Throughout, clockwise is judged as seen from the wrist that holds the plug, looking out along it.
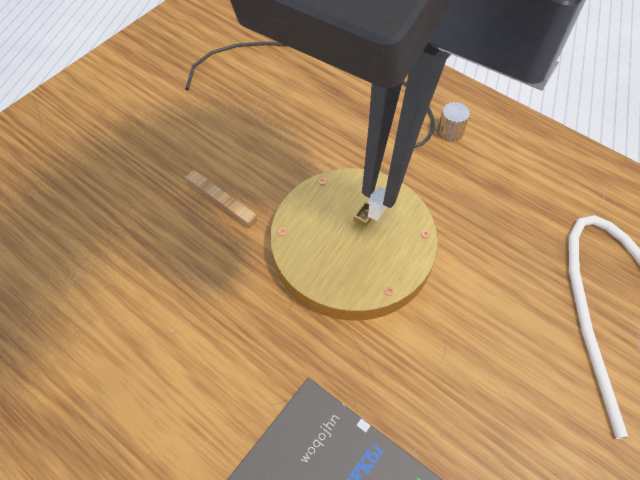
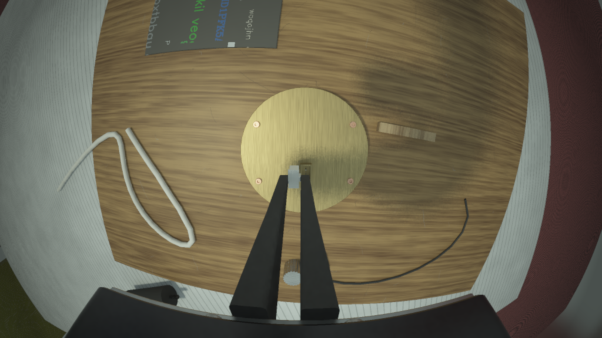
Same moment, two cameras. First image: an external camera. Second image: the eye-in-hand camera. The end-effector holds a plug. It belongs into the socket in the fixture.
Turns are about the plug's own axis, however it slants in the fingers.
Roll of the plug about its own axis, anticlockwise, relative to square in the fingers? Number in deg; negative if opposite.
0
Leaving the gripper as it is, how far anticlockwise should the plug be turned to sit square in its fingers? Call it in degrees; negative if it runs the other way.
0
